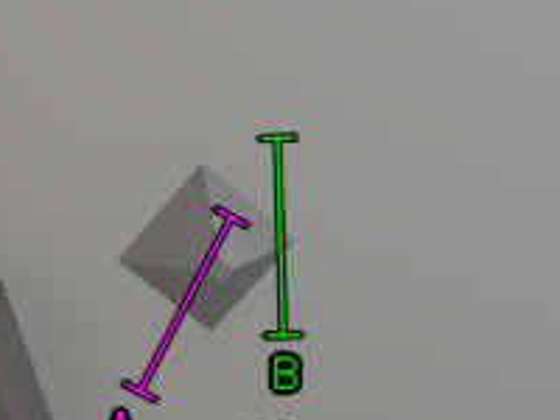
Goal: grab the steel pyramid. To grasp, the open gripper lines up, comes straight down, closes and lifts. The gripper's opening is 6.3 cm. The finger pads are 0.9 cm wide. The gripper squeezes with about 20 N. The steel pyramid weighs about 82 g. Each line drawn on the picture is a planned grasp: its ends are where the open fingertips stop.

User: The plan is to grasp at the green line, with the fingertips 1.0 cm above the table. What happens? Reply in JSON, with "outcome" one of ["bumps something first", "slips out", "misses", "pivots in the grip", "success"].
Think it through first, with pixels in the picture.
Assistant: Open fingertips: (277, 138) and (283, 335)
Way in: clear.
Between the pads: nothing. They close 0.1 cm short of it.
Answer: {"outcome": "misses"}
